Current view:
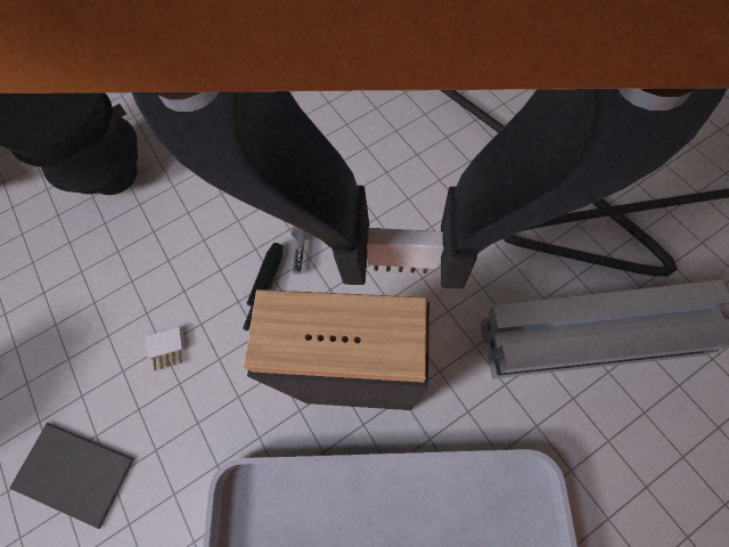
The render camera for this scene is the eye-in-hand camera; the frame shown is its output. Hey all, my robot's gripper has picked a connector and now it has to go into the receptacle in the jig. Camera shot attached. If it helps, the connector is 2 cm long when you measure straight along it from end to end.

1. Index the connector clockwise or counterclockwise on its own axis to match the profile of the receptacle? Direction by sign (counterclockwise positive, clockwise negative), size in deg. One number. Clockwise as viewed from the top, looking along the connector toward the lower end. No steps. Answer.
0

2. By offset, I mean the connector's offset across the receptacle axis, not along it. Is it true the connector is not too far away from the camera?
No

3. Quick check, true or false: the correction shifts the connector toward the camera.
True

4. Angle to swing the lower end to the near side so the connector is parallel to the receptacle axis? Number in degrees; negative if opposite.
-1

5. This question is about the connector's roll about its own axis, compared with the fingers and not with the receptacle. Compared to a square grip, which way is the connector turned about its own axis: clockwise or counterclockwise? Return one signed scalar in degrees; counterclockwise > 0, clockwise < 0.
0

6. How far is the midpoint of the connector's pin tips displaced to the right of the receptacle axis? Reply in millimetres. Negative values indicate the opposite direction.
22.0

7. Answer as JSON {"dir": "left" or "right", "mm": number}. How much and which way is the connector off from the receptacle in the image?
{"dir": "right", "mm": 22.0}

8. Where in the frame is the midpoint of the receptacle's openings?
(333, 338)

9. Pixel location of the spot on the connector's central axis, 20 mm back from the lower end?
(405, 237)

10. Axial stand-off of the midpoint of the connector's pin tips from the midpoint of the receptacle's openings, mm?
4.7 mm

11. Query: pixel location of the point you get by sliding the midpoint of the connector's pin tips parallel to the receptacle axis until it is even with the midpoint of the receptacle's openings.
(399, 276)

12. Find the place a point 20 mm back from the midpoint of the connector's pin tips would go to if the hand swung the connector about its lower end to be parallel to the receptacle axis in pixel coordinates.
(402, 238)
